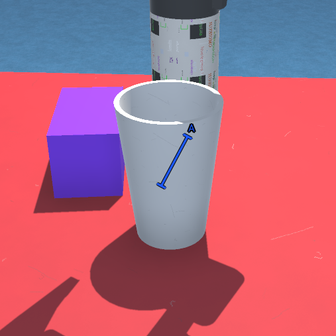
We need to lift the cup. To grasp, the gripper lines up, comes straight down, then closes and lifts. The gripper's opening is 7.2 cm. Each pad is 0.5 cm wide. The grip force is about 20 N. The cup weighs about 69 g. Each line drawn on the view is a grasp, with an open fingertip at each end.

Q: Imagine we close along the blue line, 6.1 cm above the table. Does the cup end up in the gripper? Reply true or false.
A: false
